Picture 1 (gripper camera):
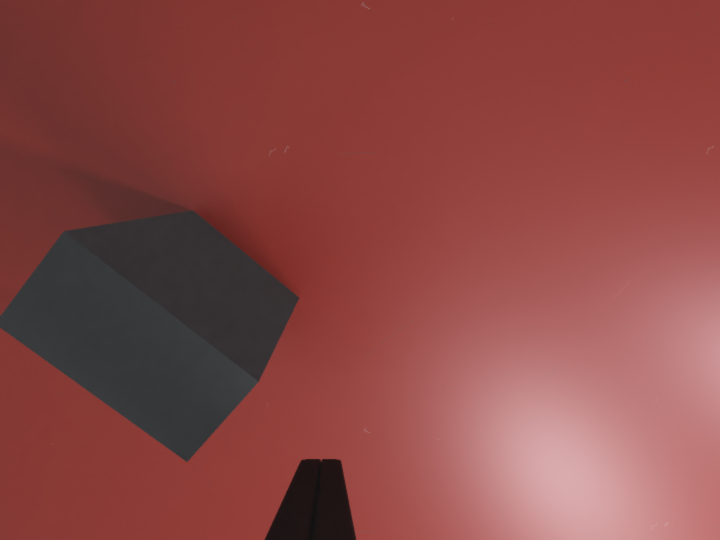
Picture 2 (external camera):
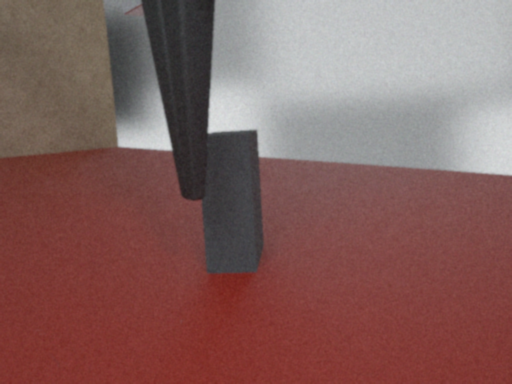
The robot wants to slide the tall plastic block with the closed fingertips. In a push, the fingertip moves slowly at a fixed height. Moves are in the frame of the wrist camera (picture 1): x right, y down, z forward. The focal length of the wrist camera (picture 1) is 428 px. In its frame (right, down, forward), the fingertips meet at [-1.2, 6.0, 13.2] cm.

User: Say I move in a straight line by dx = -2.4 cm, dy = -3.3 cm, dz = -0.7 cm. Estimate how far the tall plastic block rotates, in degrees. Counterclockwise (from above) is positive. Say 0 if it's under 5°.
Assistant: 0

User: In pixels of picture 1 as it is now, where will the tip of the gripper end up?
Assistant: [235, 363]

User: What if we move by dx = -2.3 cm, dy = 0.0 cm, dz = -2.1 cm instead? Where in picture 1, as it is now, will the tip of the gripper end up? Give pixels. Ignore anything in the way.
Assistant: [223, 502]

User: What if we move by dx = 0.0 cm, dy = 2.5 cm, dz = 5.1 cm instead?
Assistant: [331, 468]

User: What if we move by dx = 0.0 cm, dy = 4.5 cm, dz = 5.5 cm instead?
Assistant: [332, 510]
